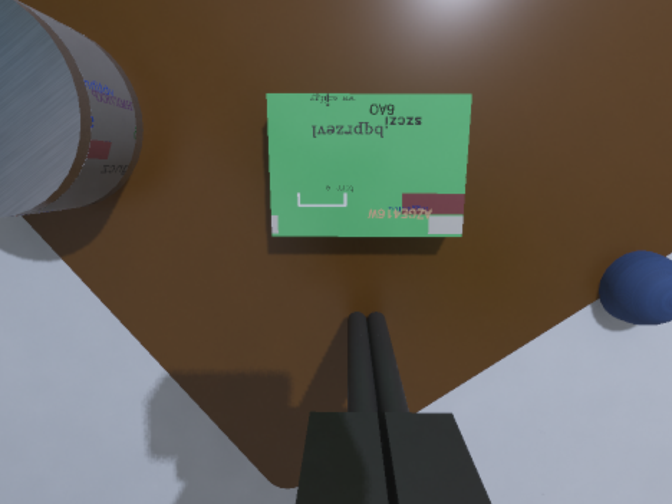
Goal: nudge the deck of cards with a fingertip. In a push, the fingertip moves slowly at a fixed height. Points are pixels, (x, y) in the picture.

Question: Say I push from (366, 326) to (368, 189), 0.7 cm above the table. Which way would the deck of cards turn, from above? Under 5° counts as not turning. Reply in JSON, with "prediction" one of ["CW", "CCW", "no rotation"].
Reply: {"prediction": "no rotation"}
